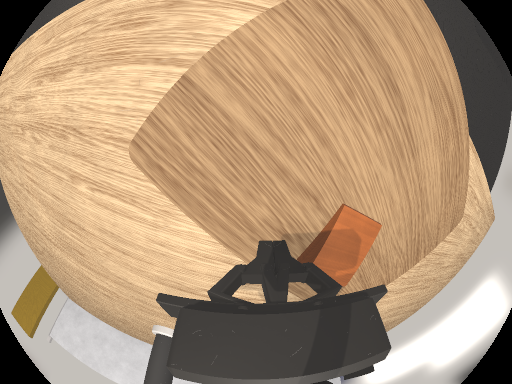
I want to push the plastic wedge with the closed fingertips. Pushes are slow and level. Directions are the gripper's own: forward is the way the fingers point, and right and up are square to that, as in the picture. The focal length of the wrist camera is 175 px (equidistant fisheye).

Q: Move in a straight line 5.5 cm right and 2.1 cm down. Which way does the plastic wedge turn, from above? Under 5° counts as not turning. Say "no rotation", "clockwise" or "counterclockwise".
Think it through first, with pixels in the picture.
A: The push goes from (271, 245) to (333, 259).
In the picture, it goes mostly right.
The center of mass is at (338, 254). Projected to the push's height, it's at (340, 259).
The push's line passes through the center of mass.
Pushing right, through the center of mass, slides it with almost no turn.
Answer: no rotation

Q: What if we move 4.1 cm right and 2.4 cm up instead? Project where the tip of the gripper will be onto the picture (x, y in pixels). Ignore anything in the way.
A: (333, 217)

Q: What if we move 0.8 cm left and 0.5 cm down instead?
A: (260, 250)
